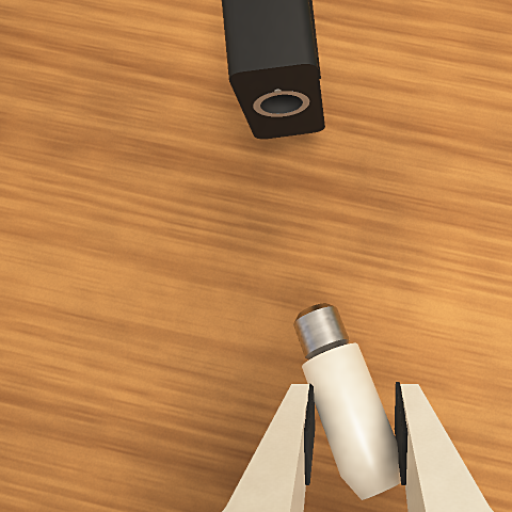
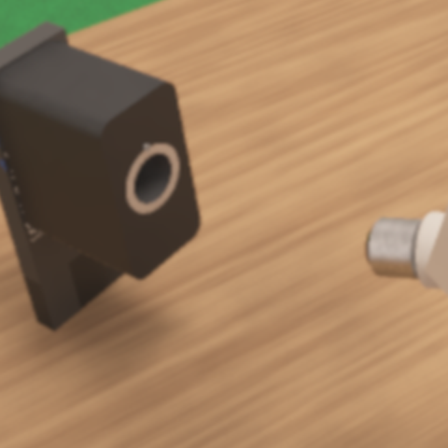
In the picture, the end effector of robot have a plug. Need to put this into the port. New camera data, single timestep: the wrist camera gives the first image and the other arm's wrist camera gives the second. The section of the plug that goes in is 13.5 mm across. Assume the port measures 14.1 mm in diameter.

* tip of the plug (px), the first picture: (313, 310)
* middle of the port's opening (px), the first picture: (281, 104)
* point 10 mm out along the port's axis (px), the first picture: (284, 132)
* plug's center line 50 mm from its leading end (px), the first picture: (380, 488)
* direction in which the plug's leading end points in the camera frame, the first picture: [-0.37, -0.85, 0.38]
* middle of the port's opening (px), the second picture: (153, 178)
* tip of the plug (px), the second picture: (373, 246)
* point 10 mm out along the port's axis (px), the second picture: (181, 190)
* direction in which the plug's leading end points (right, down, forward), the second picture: [-0.91, -0.01, 0.42]
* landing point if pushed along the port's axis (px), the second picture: (155, 155)
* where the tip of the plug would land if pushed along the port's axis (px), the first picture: (286, 95)
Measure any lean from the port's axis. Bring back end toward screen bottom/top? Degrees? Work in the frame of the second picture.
Toward screen bottom, 17°
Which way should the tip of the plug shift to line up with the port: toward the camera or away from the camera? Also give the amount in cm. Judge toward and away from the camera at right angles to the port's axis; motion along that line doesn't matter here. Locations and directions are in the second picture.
away, 0.3 cm
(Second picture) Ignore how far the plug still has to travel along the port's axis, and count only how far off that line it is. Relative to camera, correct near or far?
Far
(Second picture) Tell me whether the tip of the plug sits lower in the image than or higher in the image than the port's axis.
higher
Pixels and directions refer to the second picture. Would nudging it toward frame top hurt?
Yes
